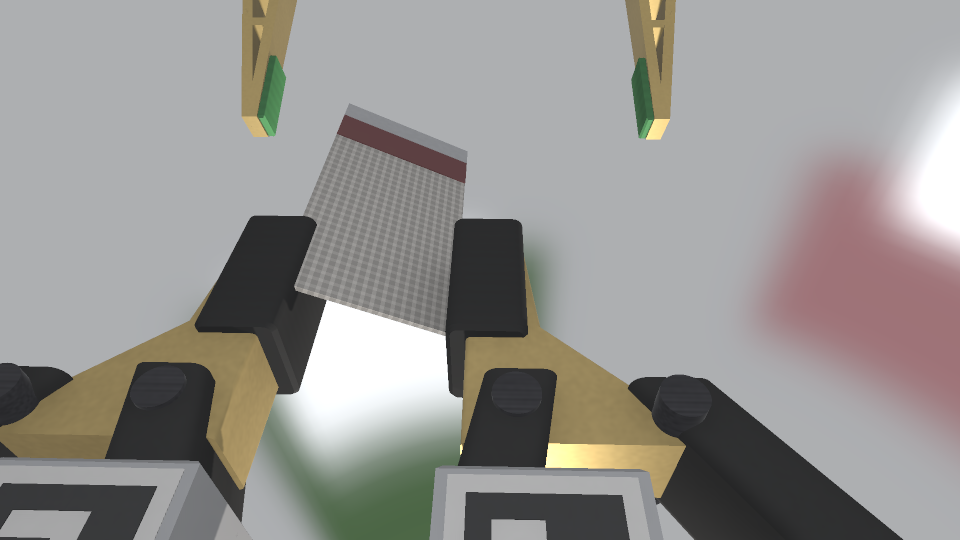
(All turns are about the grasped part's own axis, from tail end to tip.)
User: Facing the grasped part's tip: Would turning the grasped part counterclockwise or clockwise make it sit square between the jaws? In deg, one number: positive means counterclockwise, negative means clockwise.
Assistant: -24.3
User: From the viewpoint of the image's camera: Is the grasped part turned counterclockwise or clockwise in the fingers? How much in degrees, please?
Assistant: 24.3 degrees clockwise
